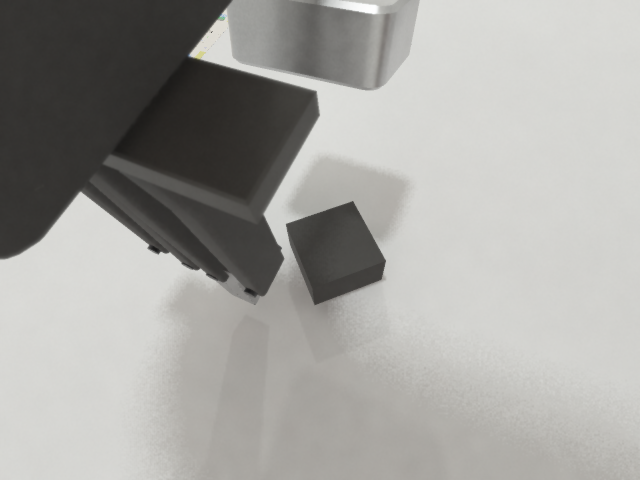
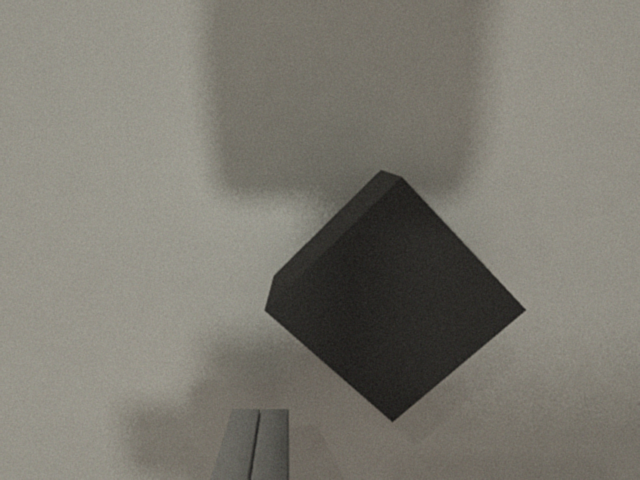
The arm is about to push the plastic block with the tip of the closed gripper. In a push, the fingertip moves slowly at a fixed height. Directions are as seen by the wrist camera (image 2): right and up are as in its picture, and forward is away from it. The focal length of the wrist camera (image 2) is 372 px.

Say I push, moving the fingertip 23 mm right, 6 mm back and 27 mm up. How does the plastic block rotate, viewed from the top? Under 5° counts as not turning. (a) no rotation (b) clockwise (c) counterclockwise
a
